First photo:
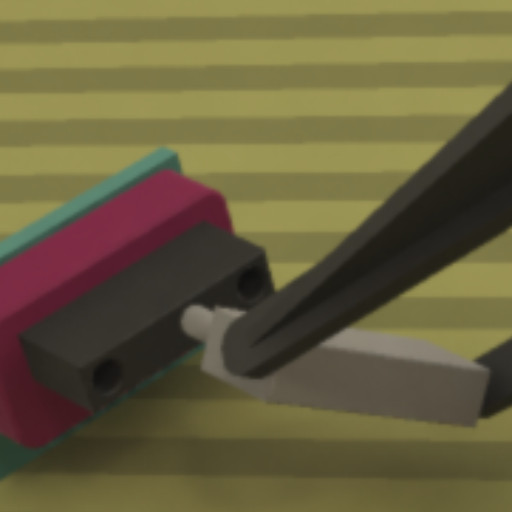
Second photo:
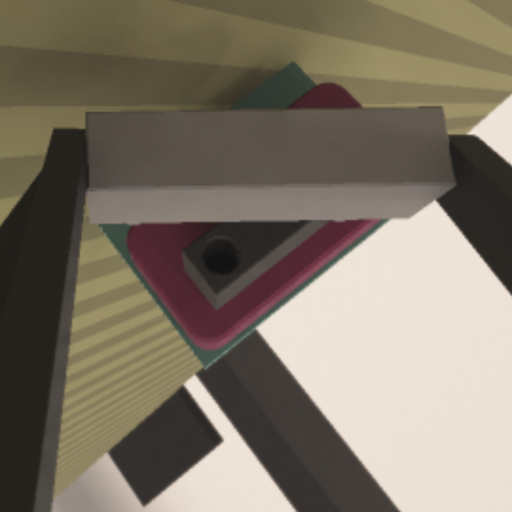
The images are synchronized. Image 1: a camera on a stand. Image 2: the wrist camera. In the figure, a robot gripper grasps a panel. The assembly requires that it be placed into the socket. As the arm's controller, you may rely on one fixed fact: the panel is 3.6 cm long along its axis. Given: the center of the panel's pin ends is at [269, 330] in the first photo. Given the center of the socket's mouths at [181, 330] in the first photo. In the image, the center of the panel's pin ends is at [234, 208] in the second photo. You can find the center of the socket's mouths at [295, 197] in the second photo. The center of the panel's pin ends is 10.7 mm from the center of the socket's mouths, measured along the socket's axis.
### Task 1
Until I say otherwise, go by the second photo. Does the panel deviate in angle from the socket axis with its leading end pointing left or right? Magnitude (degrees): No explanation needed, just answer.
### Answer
6° left

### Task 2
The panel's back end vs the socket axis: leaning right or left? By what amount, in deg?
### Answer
6° right
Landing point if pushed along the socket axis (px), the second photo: [233, 222]

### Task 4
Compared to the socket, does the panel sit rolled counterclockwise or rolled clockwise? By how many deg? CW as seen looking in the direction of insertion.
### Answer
35° clockwise
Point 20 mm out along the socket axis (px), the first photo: [249, 363]
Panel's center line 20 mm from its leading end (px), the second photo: [251, 178]

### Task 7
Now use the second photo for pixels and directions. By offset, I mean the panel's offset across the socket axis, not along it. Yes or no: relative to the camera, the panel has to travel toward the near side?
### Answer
No

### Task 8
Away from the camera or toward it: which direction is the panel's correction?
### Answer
Away from the camera.

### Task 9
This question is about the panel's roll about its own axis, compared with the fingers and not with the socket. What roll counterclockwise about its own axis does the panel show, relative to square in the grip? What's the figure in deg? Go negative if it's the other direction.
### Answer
+2
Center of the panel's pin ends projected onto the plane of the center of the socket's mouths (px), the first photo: [234, 313]

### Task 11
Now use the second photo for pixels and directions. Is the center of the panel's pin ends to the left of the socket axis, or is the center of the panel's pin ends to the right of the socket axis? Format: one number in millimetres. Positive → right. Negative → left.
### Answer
-10.3

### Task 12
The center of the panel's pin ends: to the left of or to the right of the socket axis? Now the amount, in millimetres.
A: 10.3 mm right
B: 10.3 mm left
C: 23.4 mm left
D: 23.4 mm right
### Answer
B
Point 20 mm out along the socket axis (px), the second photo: [305, 165]
